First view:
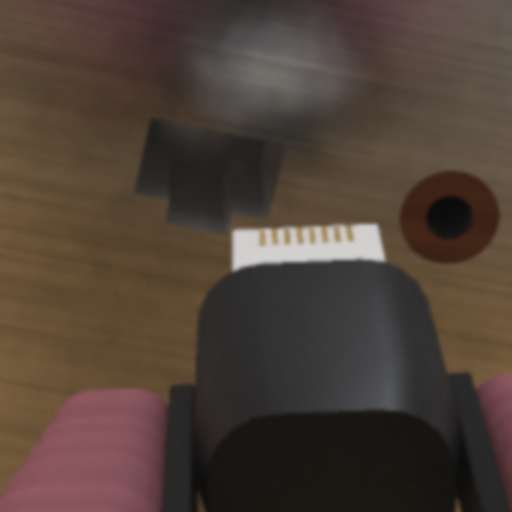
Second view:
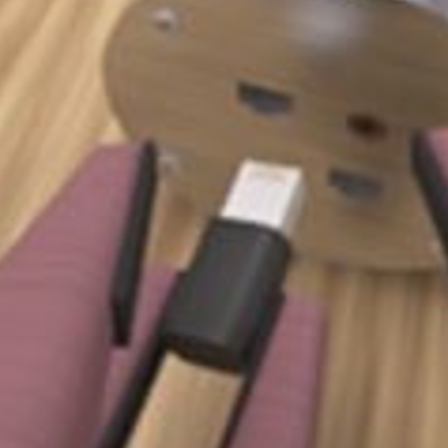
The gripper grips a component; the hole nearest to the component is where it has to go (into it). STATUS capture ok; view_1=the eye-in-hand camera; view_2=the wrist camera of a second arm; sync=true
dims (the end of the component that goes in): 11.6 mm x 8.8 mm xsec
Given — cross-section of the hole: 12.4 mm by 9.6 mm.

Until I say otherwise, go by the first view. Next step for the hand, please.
Turn the component 15 degrees clockwise, as seen from its rear end. Shift the component 7.2 mm to the left and 2.8 mm nearer to the camera. Then slide it straight in.
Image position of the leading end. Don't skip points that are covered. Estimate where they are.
(306, 264)
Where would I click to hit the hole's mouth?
(209, 169)
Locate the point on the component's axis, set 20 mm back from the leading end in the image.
(317, 365)
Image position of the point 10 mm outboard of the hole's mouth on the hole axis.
(212, 209)
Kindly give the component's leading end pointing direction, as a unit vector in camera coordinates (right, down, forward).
[0.01, -0.29, 0.96]
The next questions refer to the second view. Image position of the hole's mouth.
(264, 98)
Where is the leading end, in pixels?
(275, 175)
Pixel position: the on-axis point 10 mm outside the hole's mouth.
(250, 134)
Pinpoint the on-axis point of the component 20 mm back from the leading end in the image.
(241, 260)
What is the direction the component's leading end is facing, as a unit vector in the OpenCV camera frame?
[0.35, -0.66, 0.66]
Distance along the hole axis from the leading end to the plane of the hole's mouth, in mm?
17.7 mm
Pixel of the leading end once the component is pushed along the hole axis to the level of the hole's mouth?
(299, 109)
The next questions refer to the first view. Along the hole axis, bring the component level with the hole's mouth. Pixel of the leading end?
(292, 189)
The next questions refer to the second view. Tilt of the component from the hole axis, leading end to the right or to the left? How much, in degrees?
right, 2 degrees
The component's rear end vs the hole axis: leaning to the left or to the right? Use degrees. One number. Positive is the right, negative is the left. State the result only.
-2
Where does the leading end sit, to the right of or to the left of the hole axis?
right
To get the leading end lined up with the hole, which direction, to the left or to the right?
left
